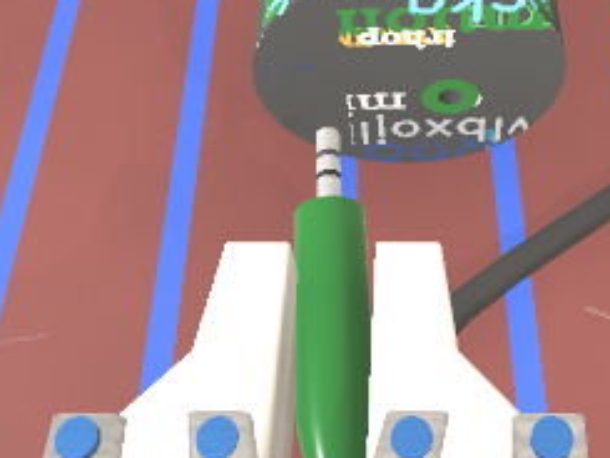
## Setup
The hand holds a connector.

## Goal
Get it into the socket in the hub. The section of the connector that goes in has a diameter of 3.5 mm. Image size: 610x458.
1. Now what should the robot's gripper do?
Tilt the connector's back end 4° to the left, pivoting on its tip. Move the connector 19.2 mm to the right and 4.8 mm away from the viewer. Then push it straight in.
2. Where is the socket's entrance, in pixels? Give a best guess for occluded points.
[450, 96]
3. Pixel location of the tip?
[327, 131]
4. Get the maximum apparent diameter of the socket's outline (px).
25
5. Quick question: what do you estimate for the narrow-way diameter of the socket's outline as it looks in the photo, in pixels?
15
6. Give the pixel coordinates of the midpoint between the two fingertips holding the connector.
[338, 276]
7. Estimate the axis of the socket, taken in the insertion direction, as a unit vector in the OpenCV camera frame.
[-0.04, -0.76, 0.65]
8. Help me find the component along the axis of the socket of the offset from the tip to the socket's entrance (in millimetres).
9.7
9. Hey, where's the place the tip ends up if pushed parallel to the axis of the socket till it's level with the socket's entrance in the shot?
[329, 80]
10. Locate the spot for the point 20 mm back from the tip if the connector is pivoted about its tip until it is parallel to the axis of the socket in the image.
[322, 253]
